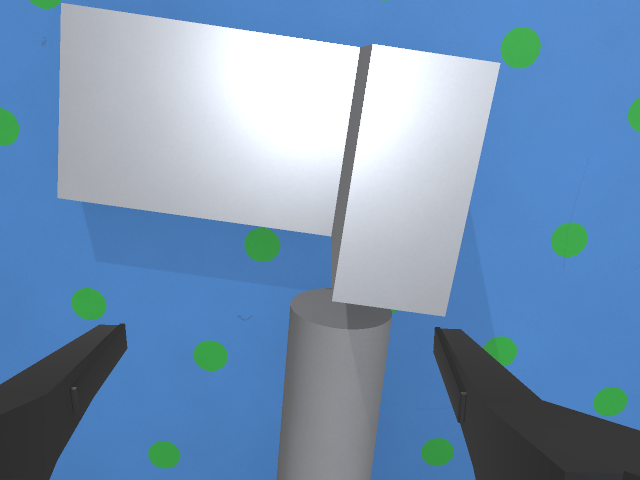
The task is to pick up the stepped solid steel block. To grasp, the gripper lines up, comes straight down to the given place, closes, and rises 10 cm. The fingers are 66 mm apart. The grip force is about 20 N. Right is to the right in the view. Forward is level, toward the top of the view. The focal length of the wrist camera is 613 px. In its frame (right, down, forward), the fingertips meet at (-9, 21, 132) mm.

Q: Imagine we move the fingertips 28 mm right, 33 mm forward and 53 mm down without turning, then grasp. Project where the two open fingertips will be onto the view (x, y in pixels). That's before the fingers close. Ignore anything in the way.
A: (275, 148) and (510, 150)

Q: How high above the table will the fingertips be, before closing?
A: 18 mm

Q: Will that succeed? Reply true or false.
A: true

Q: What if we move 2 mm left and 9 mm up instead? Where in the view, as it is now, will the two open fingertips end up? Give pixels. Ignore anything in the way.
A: (101, 355) and (429, 359)

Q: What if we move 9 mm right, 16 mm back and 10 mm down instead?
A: (182, 379) and (459, 383)

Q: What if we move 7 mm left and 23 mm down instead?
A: (127, 296) and (390, 299)

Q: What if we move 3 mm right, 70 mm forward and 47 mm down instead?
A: (170, 6) and (428, 7)
